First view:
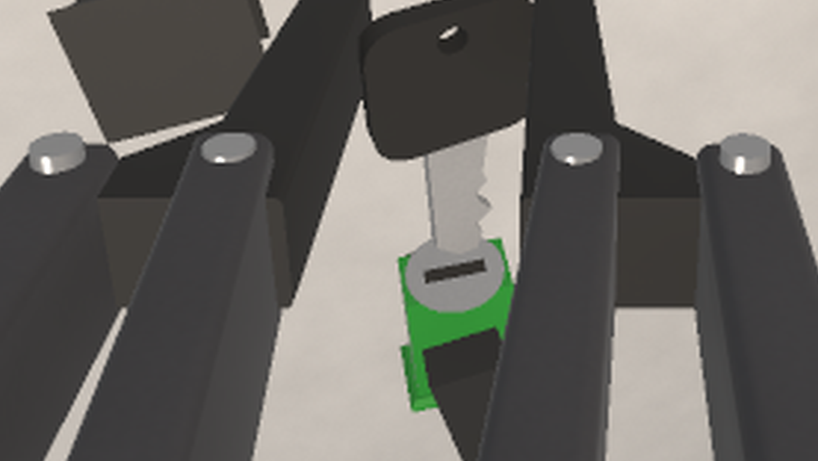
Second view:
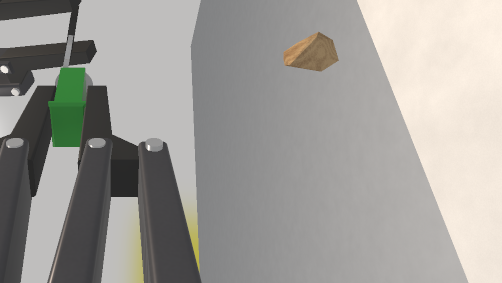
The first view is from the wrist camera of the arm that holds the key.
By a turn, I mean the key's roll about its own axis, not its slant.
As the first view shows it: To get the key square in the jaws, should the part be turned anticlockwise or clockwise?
clockwise
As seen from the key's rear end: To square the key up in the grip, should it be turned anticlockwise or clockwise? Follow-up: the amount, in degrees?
25 degrees clockwise
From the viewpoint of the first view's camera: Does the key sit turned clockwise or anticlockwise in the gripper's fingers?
anticlockwise
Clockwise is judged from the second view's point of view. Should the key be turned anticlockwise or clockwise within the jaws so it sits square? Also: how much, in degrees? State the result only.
25 degrees anticlockwise
